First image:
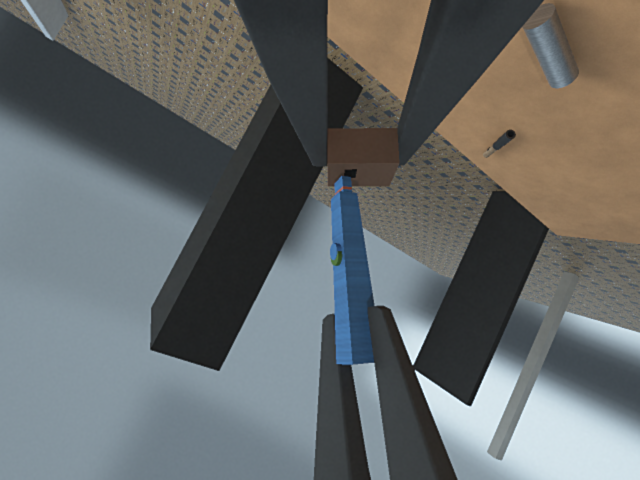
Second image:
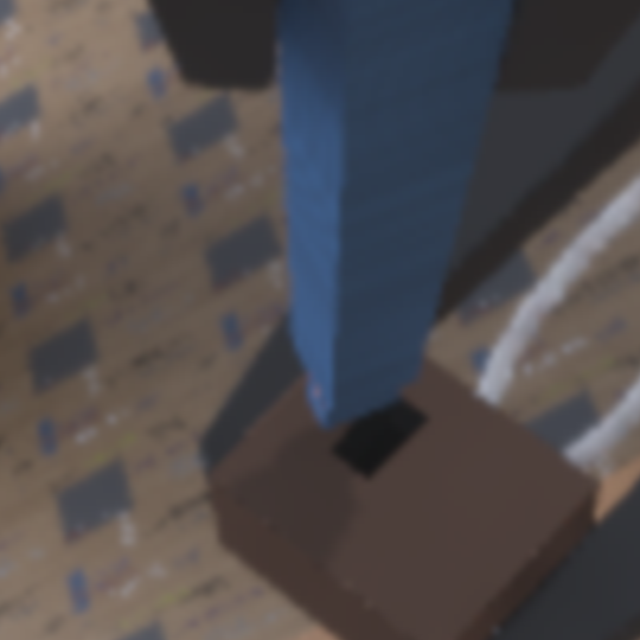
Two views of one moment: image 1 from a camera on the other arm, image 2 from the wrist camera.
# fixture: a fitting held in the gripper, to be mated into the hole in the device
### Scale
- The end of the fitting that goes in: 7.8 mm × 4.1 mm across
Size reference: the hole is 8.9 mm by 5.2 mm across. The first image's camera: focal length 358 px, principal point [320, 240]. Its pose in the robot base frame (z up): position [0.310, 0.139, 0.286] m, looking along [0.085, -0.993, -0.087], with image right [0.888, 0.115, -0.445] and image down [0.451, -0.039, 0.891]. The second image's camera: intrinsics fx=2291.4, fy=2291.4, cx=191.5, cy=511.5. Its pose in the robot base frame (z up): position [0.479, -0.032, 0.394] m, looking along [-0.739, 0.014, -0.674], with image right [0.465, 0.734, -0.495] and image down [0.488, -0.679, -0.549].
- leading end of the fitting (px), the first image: [342, 180]
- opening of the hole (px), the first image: [350, 173]
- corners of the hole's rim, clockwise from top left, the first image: [344, 169], [357, 169], [355, 178], [343, 178]
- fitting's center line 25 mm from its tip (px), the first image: [347, 236]
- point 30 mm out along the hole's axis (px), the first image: [351, 241]
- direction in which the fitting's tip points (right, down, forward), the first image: [-0.07, -0.96, 0.28]
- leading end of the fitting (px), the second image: [351, 398]
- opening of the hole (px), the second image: [379, 434]
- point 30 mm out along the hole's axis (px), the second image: [372, 271]
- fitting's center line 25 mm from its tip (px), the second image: [364, 266]
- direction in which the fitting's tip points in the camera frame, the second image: [0.02, 0.41, 0.91]
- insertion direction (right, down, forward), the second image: [0.09, 0.42, 0.90]
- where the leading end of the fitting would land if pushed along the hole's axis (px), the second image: [352, 413]
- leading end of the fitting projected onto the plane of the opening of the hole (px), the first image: [342, 173]
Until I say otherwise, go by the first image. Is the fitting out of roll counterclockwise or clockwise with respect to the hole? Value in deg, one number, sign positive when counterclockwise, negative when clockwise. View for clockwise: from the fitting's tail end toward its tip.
-23
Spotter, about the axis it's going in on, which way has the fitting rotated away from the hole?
Clockwise
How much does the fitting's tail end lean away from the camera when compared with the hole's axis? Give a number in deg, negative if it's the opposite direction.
-2
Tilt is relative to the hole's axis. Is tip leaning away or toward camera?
away
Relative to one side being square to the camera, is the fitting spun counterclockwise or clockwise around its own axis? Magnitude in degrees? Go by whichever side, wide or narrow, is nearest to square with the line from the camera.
28° clockwise
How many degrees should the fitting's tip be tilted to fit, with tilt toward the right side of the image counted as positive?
4°
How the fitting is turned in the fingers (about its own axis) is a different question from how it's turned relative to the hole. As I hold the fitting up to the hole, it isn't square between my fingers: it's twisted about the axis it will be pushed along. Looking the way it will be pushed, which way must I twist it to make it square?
Clockwise
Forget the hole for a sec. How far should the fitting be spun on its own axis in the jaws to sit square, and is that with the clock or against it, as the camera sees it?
24 degrees with the clock
